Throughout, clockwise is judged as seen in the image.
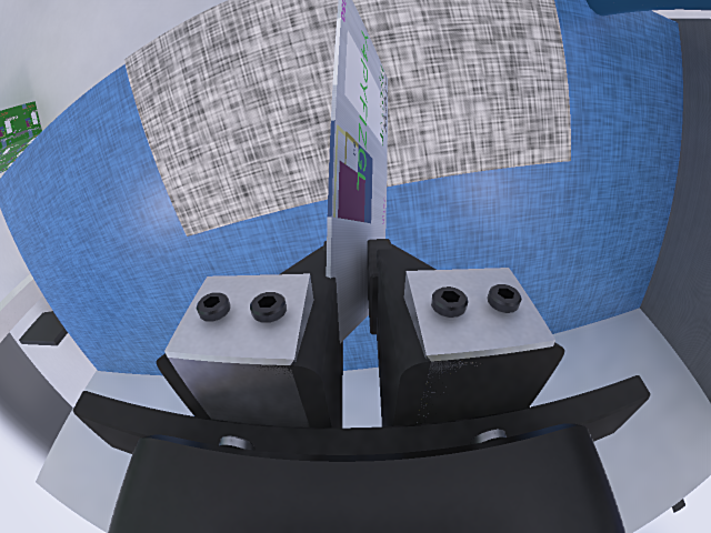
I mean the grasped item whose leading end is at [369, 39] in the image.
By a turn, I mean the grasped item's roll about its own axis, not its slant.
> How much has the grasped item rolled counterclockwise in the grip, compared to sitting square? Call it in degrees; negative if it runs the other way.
16
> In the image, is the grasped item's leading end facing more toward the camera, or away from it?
away
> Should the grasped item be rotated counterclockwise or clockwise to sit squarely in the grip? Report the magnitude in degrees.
clockwise, 16°
